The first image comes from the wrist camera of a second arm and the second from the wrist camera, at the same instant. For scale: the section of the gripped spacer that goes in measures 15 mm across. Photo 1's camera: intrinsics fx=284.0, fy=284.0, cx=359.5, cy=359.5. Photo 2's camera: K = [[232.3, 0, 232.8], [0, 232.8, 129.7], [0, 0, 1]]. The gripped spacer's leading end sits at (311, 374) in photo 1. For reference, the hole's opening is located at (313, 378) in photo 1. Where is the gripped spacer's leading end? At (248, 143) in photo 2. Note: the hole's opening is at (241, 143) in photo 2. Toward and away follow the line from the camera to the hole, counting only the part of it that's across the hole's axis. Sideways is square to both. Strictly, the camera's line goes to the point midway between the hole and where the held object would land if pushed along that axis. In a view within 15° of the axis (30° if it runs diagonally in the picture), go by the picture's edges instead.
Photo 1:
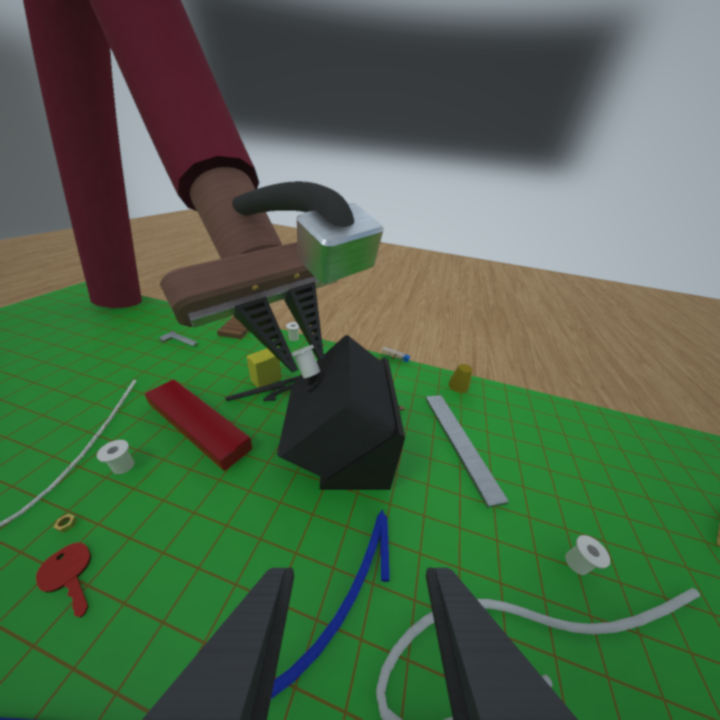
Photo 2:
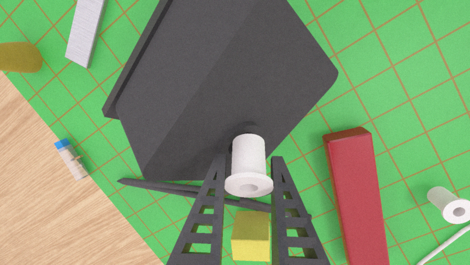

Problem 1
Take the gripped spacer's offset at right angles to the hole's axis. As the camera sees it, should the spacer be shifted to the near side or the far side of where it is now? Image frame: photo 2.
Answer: the far side
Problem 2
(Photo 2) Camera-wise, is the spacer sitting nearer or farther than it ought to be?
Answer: nearer
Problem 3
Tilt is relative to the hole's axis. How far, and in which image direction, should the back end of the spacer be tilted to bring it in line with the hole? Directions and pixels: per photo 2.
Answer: 32° to the right
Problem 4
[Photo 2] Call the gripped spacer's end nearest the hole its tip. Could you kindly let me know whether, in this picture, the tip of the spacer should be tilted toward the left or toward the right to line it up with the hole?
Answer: The tip should be tilted toward the left.
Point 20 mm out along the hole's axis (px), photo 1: (295, 365)
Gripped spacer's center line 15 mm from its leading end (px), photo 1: (304, 357)
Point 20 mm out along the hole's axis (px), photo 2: (264, 172)
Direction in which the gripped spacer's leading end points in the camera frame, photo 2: [0.04, -0.79, 0.61]
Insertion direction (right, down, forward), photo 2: [-0.53, -0.65, 0.55]
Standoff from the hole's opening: 6.6 mm
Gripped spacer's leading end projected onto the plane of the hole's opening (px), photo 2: (240, 133)
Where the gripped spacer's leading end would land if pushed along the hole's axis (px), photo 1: (317, 378)
